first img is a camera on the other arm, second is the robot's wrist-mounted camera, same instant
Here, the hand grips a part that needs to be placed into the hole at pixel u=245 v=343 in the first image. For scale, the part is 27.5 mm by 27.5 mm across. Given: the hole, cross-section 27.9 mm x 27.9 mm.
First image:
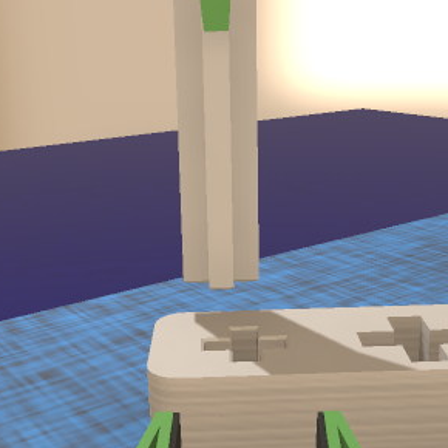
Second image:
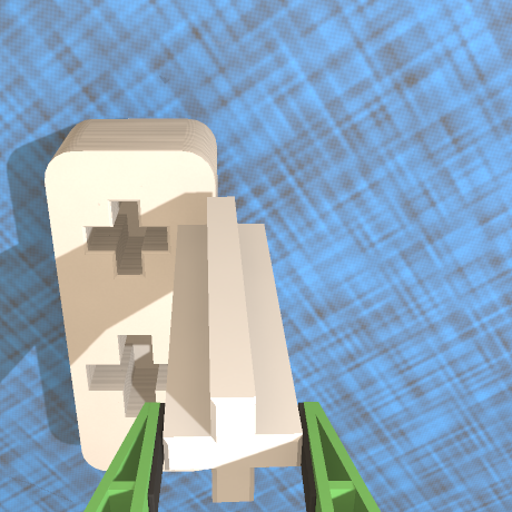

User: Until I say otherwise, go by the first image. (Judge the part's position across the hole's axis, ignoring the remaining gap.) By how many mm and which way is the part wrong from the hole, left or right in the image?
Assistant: 8 mm left
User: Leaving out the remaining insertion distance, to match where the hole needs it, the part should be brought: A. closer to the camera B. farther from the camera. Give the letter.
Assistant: A
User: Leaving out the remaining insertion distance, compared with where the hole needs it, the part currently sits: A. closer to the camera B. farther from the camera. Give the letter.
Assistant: B
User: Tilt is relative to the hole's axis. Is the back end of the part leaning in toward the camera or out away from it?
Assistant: away
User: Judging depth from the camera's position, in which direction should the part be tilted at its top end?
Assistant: Toward the camera's position
